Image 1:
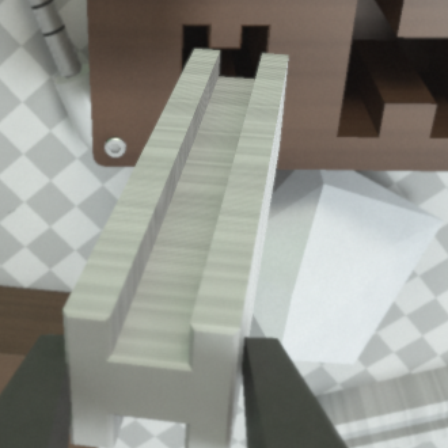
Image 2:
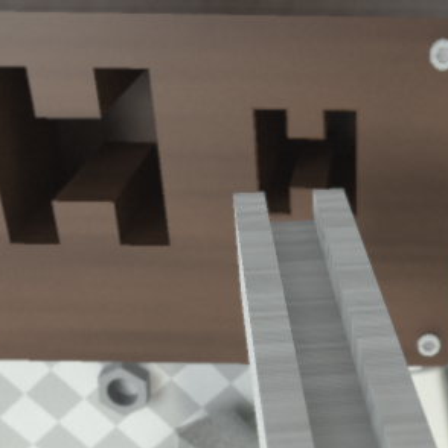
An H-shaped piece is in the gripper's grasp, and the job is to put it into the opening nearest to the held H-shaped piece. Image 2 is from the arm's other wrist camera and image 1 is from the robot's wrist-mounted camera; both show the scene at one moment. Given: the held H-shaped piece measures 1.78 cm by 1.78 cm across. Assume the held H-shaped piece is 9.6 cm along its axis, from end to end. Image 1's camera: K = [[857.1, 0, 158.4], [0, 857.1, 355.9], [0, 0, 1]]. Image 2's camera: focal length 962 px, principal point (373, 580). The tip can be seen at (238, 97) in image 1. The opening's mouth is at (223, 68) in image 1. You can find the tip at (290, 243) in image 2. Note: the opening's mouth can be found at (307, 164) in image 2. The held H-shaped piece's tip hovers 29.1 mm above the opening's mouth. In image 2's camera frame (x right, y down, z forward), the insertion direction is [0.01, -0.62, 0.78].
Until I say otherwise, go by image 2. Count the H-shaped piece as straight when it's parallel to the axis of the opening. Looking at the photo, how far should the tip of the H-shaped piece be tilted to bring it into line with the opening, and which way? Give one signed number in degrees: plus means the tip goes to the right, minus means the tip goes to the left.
10.0°

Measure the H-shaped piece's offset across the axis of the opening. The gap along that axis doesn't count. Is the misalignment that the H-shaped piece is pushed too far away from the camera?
Yes

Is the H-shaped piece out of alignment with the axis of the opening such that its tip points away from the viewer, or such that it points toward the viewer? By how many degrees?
0.9° toward
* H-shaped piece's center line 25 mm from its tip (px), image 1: (223, 144)
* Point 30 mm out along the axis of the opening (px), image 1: (231, 123)
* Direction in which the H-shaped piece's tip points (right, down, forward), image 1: [0.17, -0.57, 0.81]
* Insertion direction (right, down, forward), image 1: [0.01, -0.62, 0.78]
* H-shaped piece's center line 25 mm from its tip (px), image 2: (305, 311)
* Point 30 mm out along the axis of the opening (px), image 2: (295, 215)
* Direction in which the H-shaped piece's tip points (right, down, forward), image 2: [-0.16, -0.66, 0.73]
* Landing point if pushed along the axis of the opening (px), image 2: (302, 190)
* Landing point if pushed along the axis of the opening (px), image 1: (229, 46)

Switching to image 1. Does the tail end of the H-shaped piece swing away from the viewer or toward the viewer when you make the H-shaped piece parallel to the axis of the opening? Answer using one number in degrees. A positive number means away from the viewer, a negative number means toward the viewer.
5.4

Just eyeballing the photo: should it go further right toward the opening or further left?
It should go further left.

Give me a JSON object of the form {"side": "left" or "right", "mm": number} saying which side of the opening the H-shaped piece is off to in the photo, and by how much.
{"side": "right", "mm": 2.1}

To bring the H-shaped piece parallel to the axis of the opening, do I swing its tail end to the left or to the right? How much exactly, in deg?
8.5° right

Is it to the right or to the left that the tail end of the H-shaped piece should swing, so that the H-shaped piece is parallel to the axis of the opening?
Right
